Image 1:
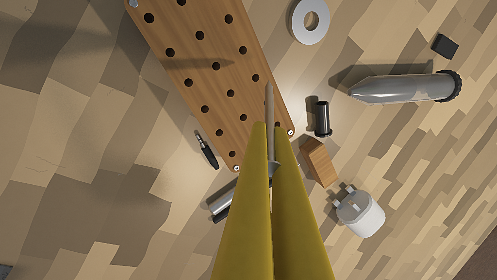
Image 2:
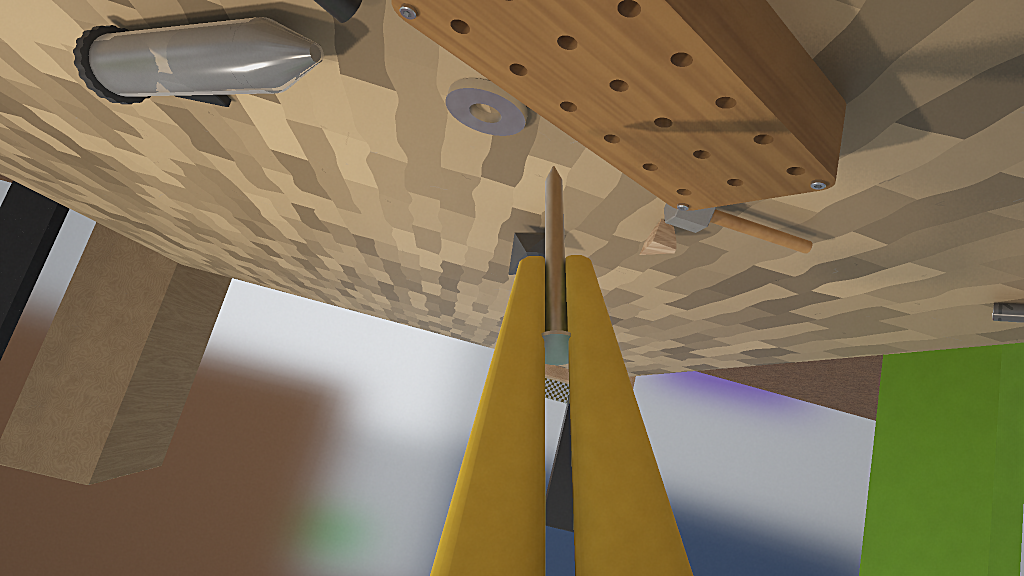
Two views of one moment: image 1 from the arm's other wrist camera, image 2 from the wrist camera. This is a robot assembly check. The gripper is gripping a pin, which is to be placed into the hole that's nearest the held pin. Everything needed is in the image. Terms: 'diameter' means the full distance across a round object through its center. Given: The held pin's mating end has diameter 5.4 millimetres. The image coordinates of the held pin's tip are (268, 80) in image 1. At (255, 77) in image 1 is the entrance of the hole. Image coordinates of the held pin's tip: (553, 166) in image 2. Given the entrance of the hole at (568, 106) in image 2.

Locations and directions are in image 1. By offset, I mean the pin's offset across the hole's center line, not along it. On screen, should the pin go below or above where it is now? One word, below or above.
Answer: below
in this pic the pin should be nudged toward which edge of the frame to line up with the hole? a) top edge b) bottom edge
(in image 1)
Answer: b
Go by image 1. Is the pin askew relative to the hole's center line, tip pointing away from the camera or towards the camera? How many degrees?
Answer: away, 12°
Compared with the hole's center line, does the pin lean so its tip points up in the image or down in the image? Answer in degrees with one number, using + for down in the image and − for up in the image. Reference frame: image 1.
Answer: -31
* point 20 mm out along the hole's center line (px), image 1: (267, 83)
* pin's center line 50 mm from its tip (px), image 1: (269, 135)
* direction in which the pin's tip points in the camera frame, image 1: [0.04, -0.73, 0.68]
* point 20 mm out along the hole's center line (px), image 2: (554, 162)
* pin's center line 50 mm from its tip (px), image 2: (555, 279)
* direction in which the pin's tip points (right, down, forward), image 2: [0.04, -0.73, 0.68]
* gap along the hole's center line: 20.7 mm
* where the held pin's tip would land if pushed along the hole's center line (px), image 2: (568, 109)
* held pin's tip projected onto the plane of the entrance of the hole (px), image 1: (256, 75)
